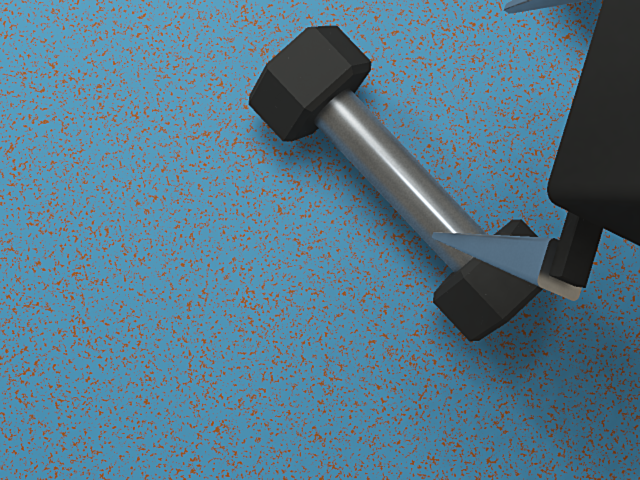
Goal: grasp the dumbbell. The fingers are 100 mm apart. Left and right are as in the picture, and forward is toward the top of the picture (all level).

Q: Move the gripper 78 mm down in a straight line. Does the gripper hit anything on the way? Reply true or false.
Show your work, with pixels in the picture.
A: Path of the gripper's tip: (472, 121) to (445, 158)
Height above the table: 84 mm to 5 mm
After 59 mm, a finger hits the dumbbell at (461, 270).
Answer: true
